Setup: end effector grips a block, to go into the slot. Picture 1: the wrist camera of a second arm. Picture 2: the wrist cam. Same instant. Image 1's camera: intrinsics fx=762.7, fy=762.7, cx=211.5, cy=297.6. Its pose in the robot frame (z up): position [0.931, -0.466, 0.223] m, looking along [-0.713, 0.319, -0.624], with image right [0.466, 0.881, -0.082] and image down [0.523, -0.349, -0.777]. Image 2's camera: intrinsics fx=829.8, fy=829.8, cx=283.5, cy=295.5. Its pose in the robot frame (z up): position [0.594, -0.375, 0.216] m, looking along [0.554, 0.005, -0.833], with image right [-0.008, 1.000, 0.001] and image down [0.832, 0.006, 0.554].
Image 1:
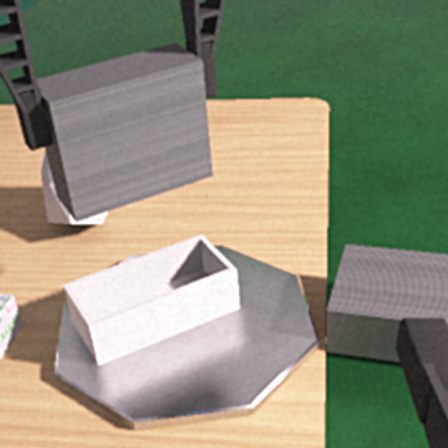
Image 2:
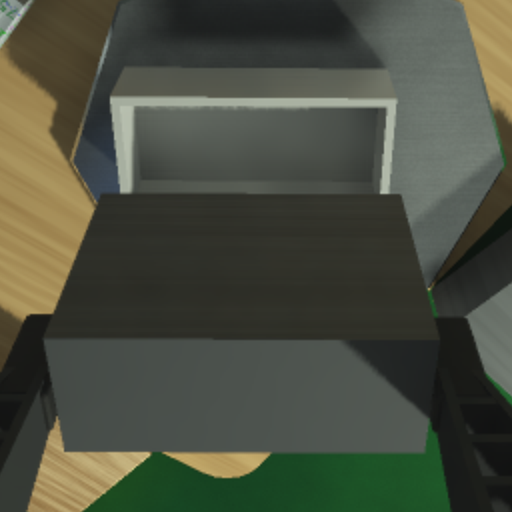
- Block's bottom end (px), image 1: (135, 186)
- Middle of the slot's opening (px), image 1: (149, 277)
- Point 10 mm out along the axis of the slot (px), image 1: (146, 258)
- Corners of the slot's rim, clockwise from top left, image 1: (69, 285), (200, 238), (229, 268), (92, 321)
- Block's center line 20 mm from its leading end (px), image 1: (127, 140)
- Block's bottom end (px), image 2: (252, 244)
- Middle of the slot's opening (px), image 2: (254, 161)
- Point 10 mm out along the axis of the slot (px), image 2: (253, 178)
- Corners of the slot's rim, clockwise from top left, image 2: (119, 105), (387, 107), (378, 212), (130, 211)
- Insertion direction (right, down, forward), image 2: [0.00, -0.55, 0.83]
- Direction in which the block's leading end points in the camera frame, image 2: [0.00, -0.55, 0.83]
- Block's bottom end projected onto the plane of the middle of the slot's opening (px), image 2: (257, 154)
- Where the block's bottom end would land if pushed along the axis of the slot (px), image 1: (149, 274)
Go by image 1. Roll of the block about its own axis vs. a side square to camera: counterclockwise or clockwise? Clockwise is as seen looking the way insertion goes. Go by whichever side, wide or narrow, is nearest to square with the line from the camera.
Counterclockwise
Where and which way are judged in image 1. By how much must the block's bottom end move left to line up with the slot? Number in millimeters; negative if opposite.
0.3
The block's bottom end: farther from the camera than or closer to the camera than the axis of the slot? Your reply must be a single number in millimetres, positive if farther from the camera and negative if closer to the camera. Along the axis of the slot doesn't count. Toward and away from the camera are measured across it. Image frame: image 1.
1.9
